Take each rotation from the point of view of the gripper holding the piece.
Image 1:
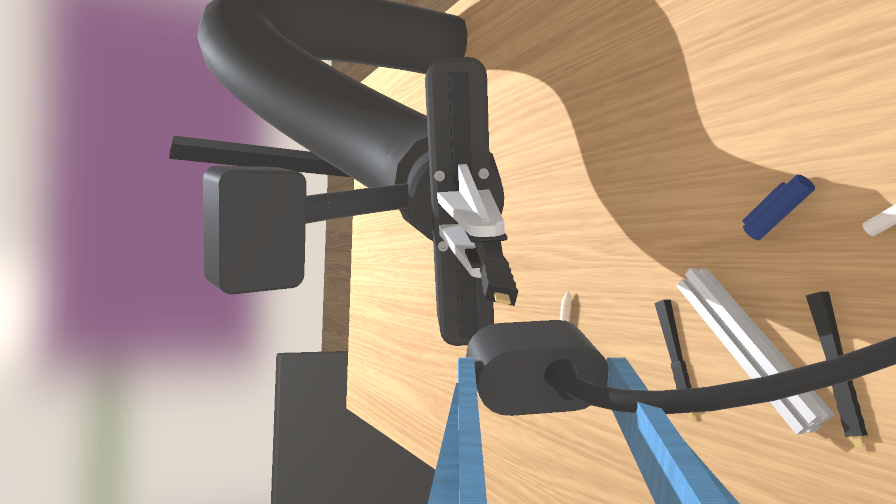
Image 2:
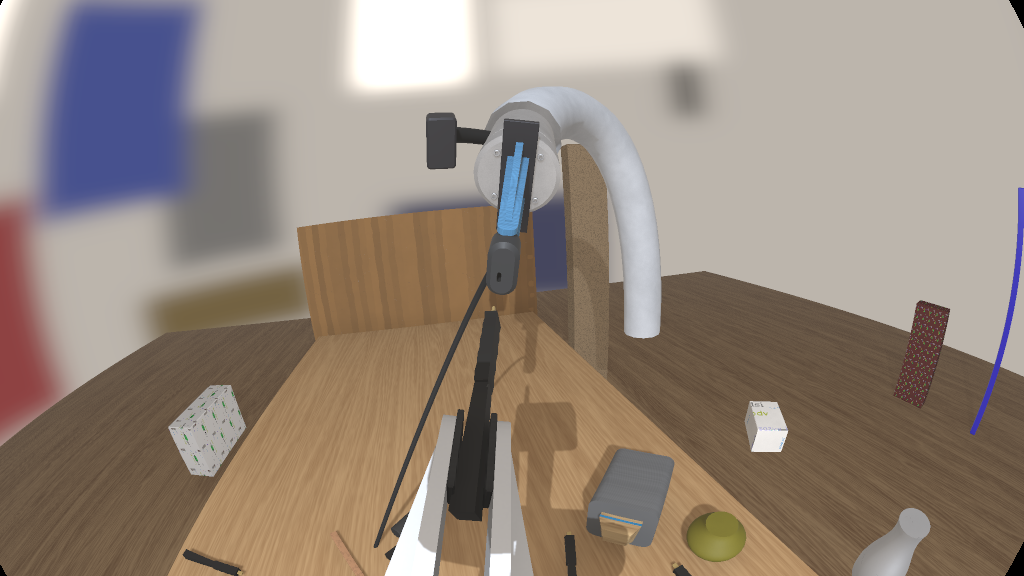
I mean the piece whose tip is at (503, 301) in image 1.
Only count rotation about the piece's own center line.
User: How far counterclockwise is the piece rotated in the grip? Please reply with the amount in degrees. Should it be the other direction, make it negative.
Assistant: +15
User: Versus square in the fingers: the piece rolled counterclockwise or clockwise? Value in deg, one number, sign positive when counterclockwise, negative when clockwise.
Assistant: +15
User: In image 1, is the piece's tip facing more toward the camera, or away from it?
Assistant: Toward
